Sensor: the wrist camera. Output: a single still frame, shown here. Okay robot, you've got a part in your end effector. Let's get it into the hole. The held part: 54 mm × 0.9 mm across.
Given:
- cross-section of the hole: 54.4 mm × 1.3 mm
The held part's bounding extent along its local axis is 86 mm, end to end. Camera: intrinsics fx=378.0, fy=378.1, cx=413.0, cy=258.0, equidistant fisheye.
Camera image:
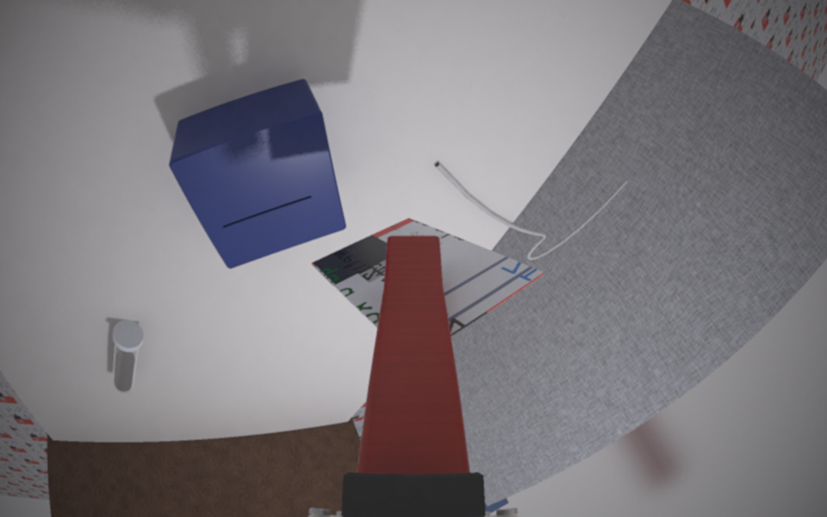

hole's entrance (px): (266, 211)
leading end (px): (362, 239)
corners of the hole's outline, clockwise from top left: (224, 225), (309, 196), (309, 198), (225, 227)
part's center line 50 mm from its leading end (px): (420, 274)
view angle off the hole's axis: 39.9 degrees
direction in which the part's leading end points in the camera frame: [-0.54, -0.29, 0.79]
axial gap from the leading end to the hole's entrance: 50.3 mm
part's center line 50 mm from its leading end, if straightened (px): (401, 325)
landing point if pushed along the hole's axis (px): (335, 179)

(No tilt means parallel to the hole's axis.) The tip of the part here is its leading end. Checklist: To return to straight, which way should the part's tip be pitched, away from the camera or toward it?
The tip should be pitched 25.8° toward the camera.

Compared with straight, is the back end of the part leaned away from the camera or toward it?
Toward the camera

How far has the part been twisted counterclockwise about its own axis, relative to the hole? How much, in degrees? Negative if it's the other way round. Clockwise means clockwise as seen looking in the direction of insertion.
-1.7

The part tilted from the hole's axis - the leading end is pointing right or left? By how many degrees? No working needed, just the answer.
left, 12.6 degrees

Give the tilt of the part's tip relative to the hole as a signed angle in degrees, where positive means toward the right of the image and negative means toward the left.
-12.6°

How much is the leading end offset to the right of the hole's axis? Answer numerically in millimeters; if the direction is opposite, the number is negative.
43.4

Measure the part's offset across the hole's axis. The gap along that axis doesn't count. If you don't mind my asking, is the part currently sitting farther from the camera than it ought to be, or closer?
closer

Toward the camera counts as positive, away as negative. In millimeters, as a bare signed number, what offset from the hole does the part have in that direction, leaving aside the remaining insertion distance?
7.3
